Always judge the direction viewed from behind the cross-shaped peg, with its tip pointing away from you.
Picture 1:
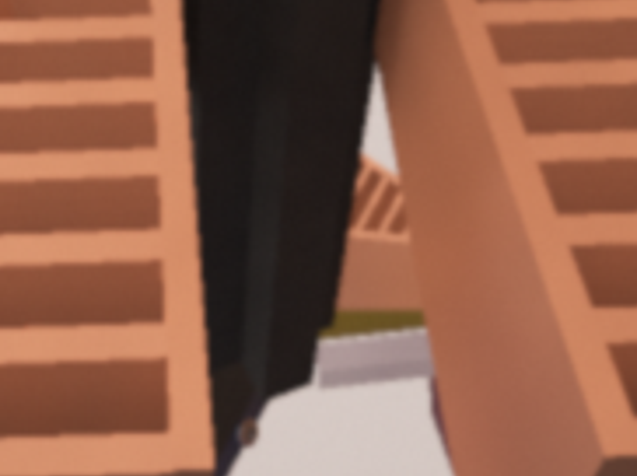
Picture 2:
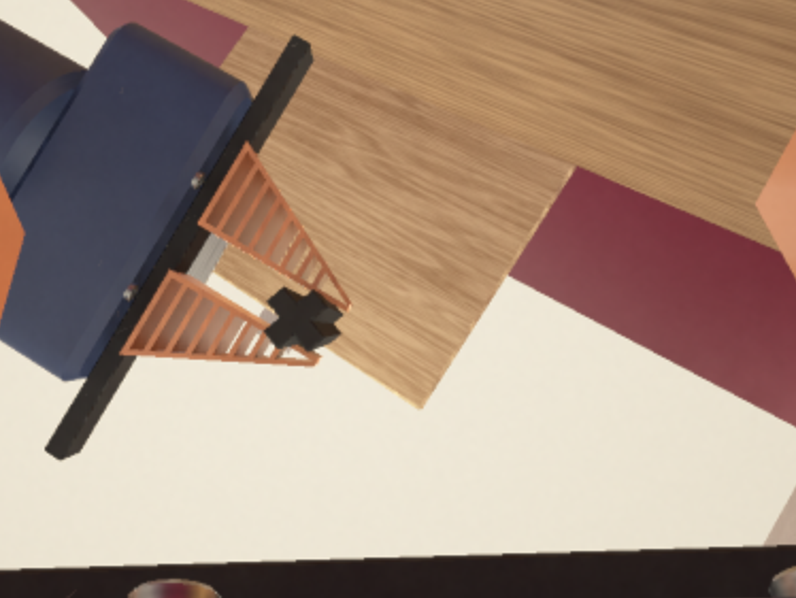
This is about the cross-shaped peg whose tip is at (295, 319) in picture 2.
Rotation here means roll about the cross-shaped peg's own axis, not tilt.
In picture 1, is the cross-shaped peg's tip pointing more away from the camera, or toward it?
Away
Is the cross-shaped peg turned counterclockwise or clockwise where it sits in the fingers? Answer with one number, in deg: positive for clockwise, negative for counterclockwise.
-20
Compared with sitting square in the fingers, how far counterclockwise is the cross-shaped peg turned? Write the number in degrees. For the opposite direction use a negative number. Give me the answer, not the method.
20
